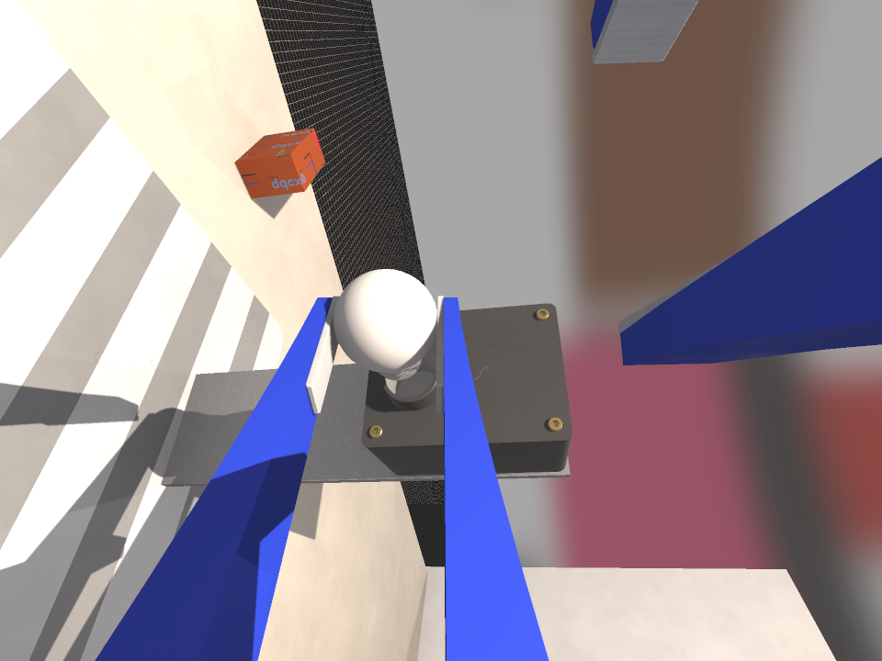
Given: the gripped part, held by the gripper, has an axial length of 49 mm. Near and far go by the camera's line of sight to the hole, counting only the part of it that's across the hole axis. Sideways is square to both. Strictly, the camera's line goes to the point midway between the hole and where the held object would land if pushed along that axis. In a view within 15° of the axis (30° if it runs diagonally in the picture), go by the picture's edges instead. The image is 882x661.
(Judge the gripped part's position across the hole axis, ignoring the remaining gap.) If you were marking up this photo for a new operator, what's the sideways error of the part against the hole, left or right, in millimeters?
Left, 0.8 mm
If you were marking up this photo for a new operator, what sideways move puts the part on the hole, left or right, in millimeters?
Right, 0.8 mm
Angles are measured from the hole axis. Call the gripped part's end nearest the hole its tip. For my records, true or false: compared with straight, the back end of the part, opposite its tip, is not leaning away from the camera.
True
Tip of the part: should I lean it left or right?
Right.
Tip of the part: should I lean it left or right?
Right.
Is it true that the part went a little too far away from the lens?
Yes
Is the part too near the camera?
No
